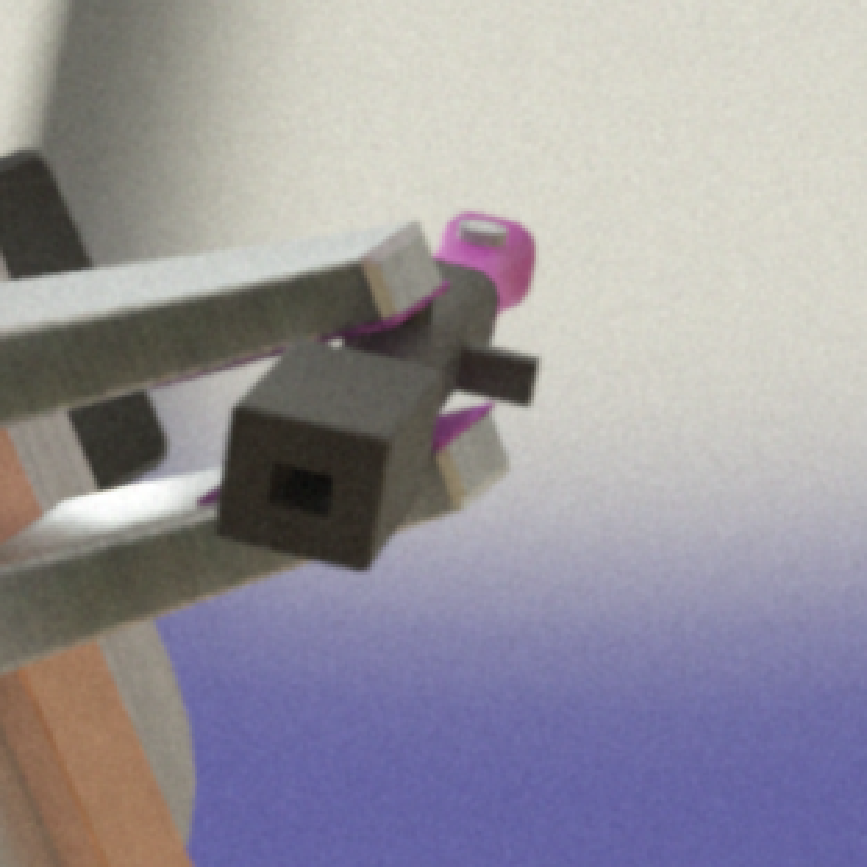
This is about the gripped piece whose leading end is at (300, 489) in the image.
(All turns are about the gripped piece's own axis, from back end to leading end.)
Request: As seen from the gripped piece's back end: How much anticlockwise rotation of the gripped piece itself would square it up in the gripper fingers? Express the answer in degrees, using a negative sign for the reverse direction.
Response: -31
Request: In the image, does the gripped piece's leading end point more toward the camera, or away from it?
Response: Toward
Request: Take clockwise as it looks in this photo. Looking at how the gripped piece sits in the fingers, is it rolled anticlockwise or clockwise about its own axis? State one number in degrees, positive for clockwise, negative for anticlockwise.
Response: 31
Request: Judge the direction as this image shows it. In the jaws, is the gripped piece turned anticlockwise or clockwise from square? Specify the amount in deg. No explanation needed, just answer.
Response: 31° clockwise
